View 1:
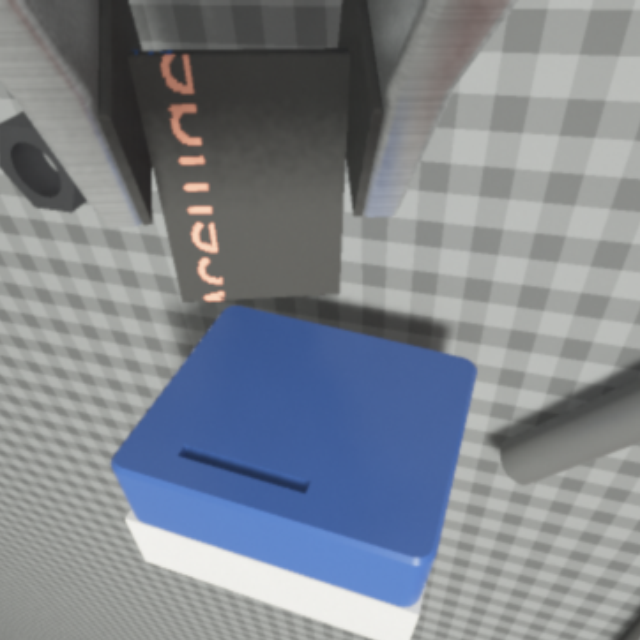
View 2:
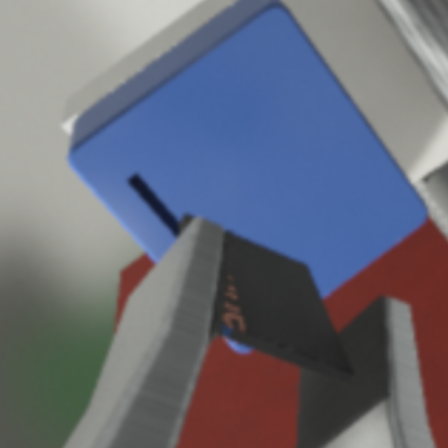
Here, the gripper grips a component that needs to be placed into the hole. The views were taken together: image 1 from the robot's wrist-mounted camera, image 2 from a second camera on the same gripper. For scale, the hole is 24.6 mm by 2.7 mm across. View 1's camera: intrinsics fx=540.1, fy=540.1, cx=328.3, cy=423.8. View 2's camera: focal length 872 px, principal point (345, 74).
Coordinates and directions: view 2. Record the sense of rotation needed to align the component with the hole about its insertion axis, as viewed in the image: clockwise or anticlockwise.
clockwise
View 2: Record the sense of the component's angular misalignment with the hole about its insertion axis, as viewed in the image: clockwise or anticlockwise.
anticlockwise
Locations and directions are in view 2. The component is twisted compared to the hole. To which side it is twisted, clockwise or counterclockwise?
Counterclockwise
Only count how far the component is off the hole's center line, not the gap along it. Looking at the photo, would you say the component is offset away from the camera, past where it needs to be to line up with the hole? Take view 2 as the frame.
No
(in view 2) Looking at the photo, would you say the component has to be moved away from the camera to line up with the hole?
Yes
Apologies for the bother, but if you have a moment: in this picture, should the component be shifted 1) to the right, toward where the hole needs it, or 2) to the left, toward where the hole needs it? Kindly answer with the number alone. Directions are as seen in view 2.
2
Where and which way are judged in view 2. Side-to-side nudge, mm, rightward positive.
-12.3 mm
